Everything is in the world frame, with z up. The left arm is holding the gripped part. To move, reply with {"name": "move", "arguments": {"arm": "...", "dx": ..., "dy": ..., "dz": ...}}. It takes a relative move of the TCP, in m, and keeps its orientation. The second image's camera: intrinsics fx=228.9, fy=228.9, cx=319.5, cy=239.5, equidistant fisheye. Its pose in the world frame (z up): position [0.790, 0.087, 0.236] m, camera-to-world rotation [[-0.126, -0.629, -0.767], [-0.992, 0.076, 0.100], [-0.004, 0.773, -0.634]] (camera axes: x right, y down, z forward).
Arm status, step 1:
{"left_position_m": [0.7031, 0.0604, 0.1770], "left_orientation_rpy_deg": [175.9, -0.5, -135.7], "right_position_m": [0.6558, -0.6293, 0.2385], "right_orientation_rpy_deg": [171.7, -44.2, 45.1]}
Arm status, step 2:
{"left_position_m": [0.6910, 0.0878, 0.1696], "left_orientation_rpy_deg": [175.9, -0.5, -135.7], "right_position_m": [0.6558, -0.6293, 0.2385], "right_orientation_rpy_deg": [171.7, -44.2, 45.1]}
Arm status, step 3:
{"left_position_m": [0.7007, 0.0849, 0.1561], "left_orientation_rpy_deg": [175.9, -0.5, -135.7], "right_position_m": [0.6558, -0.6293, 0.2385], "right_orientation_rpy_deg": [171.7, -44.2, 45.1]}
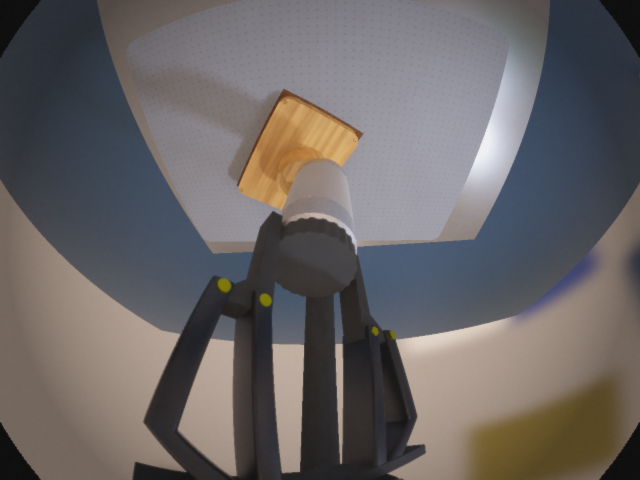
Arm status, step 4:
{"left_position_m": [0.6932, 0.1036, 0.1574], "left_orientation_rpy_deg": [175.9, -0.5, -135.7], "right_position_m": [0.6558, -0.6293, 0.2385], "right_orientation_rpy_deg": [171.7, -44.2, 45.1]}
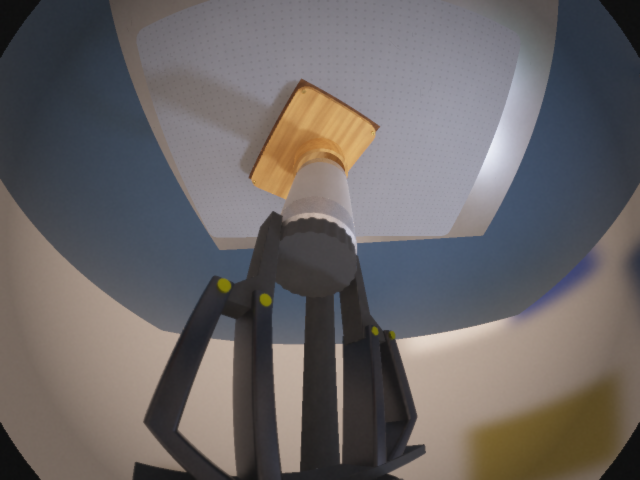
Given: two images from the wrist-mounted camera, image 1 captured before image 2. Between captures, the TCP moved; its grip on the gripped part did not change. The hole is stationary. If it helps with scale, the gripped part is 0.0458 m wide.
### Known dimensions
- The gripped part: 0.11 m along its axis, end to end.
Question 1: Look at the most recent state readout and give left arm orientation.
[175.9, -0.5, -135.7]

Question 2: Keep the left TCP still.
{"name": "move", "arguments": {"arm": "left", "dx": 0.0000, "dy": 0.0000, "dz": 0.0000}}

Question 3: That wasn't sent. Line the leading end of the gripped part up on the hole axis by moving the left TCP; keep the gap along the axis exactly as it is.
{"name": "move", "arguments": {"arm": "left", "dx": -0.0057, "dy": 0.0002, "dz": 0.0003}}
